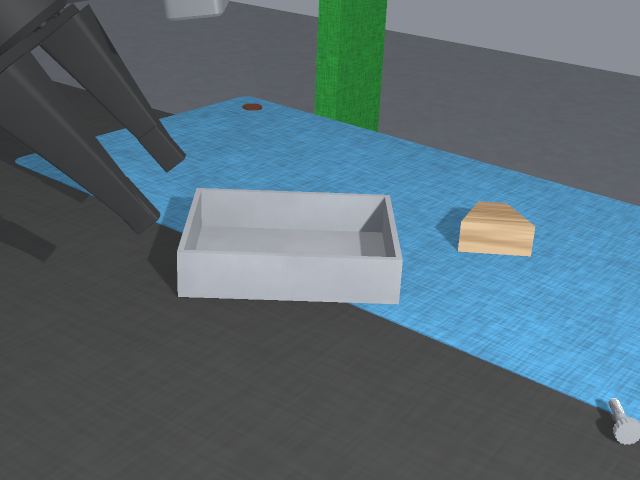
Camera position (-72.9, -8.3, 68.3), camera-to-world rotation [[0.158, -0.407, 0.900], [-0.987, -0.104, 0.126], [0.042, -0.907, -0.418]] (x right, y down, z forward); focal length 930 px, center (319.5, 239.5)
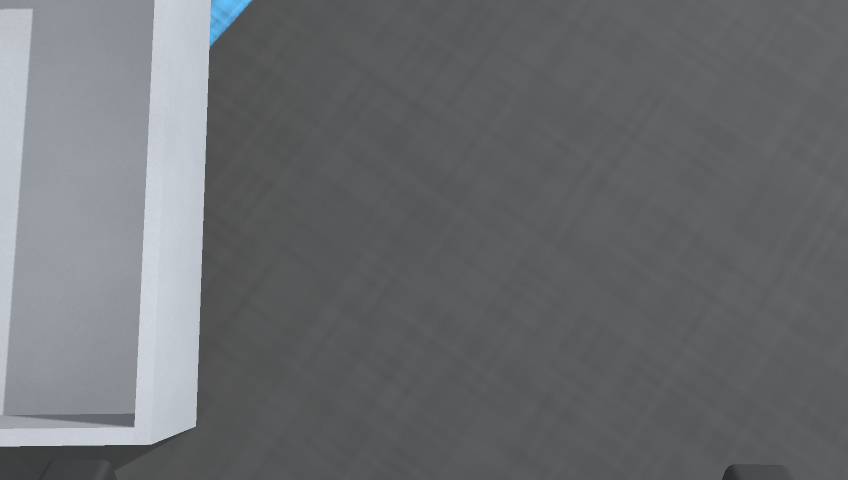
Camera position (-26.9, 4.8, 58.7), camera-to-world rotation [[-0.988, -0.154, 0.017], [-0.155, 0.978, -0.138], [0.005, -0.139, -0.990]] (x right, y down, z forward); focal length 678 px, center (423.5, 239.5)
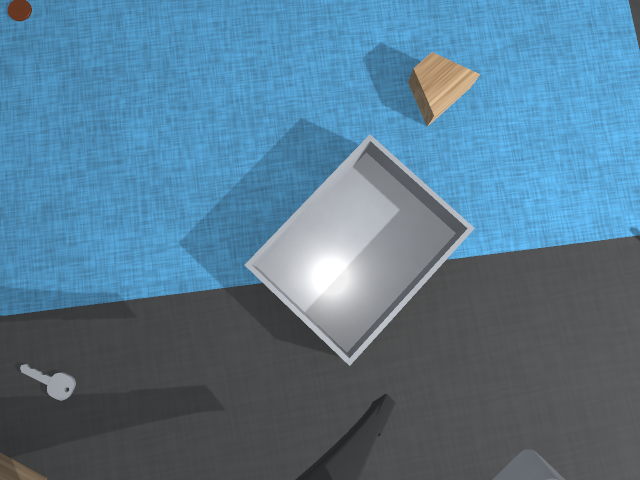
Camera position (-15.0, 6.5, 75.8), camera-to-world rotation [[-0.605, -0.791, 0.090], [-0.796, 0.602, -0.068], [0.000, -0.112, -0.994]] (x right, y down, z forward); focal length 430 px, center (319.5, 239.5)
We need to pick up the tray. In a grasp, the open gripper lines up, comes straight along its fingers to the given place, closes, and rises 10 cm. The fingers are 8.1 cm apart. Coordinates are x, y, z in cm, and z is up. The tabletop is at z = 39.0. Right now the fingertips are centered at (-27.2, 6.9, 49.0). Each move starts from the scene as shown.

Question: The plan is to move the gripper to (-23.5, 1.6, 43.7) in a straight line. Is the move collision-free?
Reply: Yes

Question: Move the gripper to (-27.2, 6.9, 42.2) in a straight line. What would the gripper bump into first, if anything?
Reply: Nothing

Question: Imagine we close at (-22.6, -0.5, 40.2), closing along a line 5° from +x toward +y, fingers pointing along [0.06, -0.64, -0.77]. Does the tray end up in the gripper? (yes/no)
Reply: yes

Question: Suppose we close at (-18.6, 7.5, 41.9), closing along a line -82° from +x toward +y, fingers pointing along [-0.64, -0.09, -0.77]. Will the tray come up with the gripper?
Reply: Yes

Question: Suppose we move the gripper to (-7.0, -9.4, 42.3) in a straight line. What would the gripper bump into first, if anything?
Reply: Nothing

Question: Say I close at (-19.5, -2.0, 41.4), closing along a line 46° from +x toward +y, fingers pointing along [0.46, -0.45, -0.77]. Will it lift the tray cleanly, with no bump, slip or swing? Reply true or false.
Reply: true

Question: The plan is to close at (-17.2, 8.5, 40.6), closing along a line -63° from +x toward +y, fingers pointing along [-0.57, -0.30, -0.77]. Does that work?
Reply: Yes

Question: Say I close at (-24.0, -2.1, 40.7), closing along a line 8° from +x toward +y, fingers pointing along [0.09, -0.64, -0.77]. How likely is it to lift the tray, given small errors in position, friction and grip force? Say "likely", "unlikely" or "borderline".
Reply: unlikely

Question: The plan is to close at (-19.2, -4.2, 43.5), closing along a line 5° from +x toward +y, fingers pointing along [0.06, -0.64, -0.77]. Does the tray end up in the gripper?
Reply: No

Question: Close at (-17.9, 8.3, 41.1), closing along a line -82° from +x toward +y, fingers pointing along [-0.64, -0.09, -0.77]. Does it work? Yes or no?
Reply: Yes
